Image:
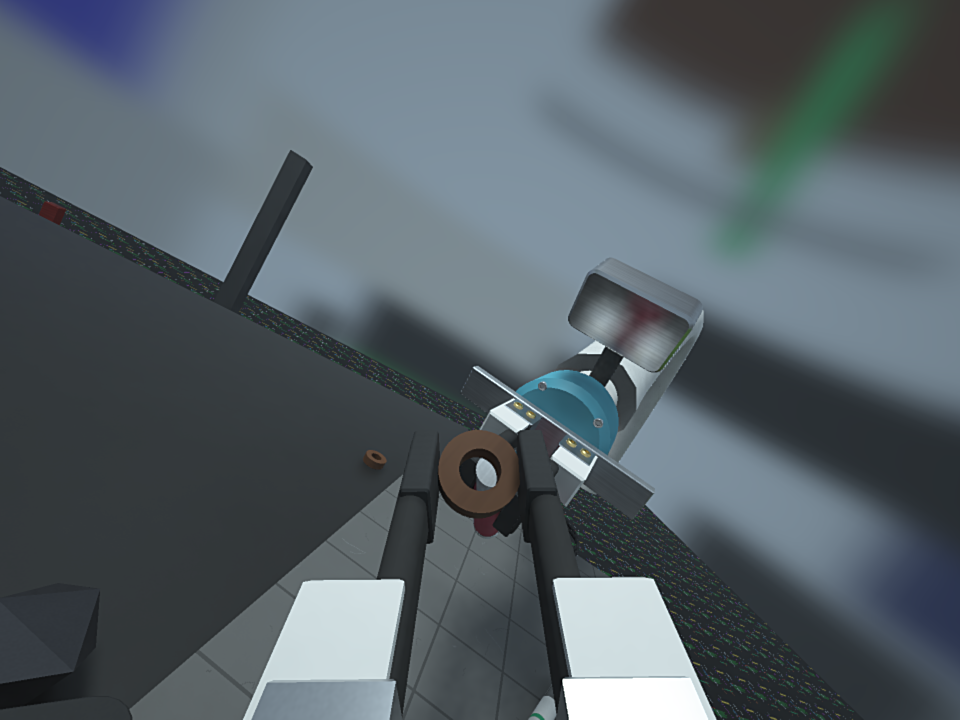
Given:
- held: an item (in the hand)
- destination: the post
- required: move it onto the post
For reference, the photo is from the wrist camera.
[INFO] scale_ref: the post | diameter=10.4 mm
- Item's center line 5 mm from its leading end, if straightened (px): (476, 471)

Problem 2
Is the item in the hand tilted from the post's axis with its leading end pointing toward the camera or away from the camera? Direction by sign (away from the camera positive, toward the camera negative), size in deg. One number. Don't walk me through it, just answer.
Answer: -1
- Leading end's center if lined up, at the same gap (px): (494, 458)
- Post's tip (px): (493, 469)
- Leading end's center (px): (476, 477)

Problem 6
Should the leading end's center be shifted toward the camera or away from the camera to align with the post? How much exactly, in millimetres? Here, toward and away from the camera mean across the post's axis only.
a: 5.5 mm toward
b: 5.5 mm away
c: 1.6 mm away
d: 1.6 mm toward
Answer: b

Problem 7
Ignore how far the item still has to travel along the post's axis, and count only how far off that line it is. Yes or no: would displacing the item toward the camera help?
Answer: No
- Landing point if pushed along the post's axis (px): (476, 487)
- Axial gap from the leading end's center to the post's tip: 10.9 mm

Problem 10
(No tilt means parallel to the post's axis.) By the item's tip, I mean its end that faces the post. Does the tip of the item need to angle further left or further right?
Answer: Further right

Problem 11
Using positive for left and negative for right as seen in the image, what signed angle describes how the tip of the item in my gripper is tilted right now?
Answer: 8°
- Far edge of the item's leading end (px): (478, 440)
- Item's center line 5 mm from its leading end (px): (479, 471)
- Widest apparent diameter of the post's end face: 35 px
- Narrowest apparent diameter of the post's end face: 34 px
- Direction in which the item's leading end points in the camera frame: [-0.14, 0.53, 0.83]
